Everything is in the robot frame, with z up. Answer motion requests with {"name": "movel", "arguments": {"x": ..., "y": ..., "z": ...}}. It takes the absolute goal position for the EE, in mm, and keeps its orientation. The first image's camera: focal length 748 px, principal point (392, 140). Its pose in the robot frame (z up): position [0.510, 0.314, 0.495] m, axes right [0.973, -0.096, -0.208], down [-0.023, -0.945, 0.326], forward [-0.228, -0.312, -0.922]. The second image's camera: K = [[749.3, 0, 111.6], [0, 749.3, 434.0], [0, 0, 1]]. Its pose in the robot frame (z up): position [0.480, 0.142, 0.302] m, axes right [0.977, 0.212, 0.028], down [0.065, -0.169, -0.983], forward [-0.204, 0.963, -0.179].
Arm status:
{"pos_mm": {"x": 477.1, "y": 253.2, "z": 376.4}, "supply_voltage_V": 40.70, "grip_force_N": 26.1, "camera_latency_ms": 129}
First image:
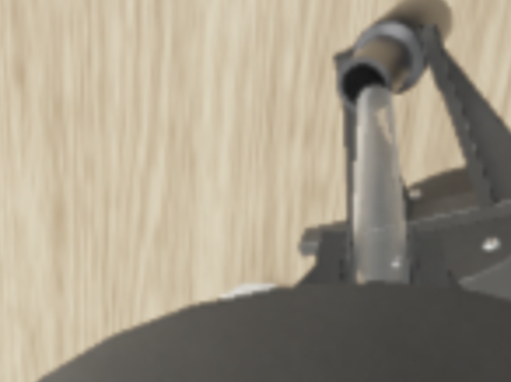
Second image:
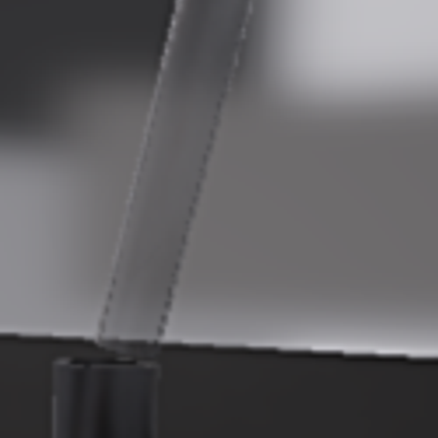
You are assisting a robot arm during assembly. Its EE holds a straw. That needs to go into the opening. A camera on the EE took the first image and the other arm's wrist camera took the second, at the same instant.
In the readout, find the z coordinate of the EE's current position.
376.4 mm

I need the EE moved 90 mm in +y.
{"name": "movel", "arguments": {"x": 477.1, "y": 343.2, "z": 376.4}}
